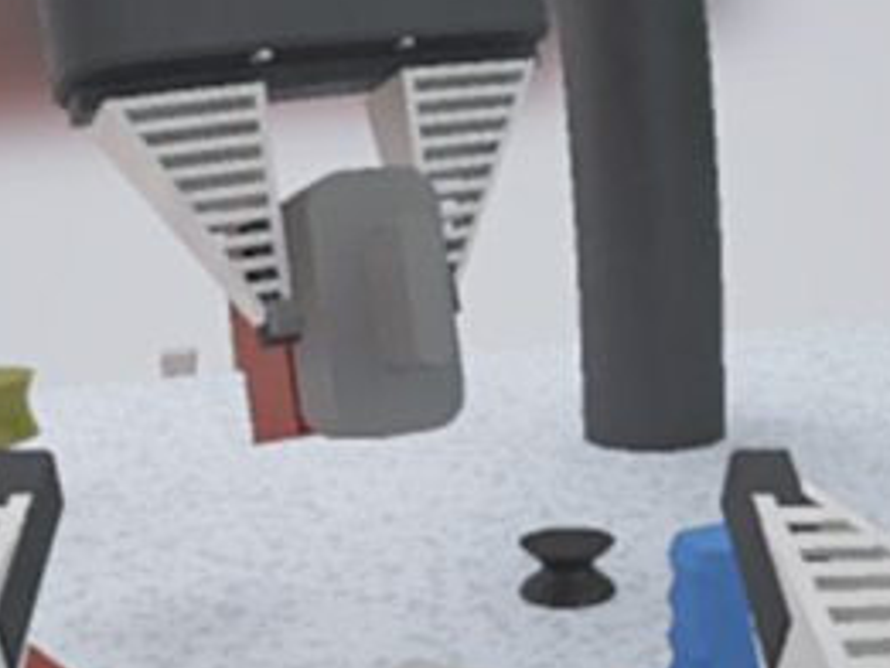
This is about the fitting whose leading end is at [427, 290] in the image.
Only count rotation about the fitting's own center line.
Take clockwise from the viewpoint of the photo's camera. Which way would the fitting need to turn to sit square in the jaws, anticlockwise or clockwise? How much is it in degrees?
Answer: anticlockwise, 3 degrees

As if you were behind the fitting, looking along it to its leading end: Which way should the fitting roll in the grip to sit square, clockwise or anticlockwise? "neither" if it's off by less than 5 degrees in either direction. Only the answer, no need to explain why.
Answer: neither
